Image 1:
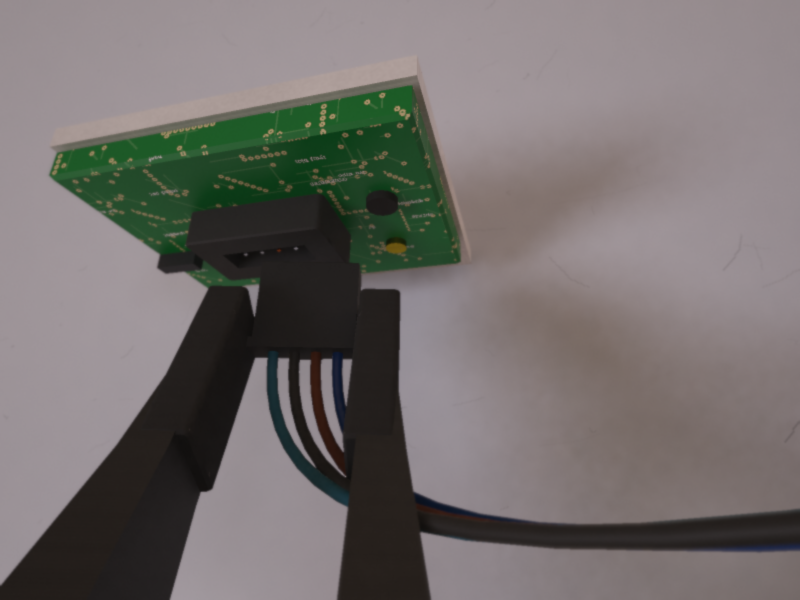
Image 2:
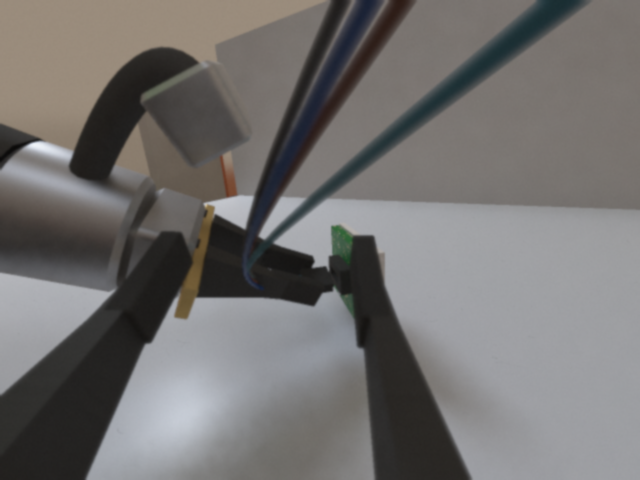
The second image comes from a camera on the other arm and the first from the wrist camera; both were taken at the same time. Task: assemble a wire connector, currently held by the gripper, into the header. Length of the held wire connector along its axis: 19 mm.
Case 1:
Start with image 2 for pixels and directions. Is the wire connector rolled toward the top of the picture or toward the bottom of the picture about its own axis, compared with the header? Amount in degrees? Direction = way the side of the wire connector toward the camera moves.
down, 15 deg
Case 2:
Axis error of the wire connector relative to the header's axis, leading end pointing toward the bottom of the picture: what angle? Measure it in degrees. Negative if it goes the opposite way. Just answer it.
1
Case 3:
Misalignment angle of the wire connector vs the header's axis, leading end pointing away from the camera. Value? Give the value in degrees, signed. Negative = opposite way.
0
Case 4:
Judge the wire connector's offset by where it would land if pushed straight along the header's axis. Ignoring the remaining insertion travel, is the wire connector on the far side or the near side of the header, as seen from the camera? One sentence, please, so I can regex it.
It is on the near side.
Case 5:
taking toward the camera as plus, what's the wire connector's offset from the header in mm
+13.4 mm
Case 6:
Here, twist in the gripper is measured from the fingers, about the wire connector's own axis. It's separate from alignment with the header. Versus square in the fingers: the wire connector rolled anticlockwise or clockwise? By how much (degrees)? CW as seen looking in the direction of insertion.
0 deg
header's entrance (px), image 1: (269, 257)
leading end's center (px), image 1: (313, 268)
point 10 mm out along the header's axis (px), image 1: (264, 297)
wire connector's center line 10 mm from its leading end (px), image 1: (309, 312)
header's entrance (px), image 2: (334, 274)
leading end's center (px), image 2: (329, 278)
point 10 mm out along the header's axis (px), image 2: (320, 276)
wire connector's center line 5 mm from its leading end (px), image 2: (322, 279)
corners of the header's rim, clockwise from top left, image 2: (330, 265), (337, 275), (338, 284), (330, 273)
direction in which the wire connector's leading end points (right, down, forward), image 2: [0.97, -0.12, 0.19]
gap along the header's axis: 6.4 mm
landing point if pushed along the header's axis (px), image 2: (338, 276)
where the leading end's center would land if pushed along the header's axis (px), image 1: (315, 242)
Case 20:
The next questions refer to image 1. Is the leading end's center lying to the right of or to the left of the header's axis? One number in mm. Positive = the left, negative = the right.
-9.5
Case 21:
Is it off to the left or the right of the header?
right
